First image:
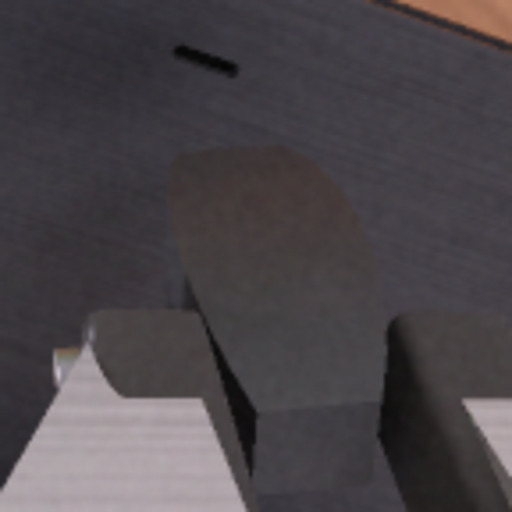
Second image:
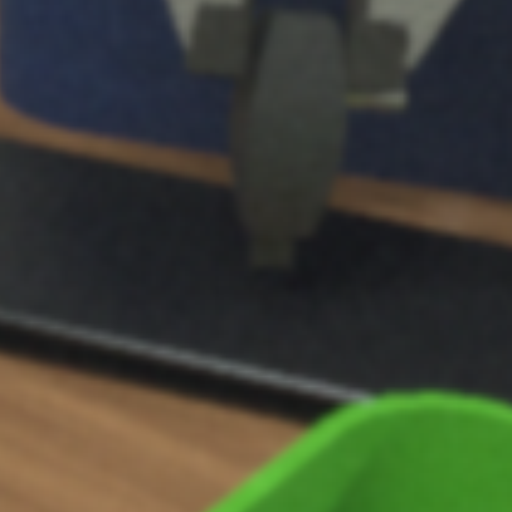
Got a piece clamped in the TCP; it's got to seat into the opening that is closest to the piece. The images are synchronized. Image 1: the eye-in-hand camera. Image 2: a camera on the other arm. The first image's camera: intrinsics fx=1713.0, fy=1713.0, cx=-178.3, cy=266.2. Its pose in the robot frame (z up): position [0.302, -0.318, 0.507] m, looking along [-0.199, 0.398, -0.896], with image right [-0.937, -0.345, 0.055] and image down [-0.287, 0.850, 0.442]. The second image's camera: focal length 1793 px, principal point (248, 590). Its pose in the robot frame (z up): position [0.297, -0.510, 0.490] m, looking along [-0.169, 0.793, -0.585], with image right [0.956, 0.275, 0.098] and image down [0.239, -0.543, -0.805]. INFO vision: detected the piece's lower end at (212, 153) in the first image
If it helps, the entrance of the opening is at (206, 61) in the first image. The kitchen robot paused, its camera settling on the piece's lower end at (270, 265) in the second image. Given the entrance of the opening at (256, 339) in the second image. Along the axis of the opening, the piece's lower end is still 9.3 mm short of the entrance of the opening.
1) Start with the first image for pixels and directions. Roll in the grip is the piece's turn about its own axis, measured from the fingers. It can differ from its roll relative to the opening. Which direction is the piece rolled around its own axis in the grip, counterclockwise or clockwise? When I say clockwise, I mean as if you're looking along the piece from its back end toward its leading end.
counterclockwise

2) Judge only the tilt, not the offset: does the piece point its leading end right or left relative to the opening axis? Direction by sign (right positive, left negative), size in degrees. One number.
1.7

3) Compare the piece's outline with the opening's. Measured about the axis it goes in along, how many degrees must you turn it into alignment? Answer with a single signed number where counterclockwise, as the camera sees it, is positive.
-27.0 degrees

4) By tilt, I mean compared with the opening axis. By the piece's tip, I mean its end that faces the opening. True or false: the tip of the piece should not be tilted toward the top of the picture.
True

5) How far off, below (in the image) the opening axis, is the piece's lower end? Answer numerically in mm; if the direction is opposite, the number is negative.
4.8

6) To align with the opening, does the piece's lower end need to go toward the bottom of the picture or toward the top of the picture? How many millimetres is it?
4.8 mm up
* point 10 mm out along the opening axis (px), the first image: (237, 102)
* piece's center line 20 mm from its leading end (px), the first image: (266, 309)
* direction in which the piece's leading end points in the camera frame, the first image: [-0.02, -0.63, 0.78]
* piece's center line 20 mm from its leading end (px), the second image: (286, 122)
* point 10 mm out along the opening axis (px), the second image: (263, 276)
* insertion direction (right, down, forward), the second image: [-0.10, 0.81, 0.59]
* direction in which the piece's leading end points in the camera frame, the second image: [-0.11, 0.92, 0.39]
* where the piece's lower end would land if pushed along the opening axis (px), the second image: (263, 324)
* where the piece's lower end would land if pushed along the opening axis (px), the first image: (185, 113)
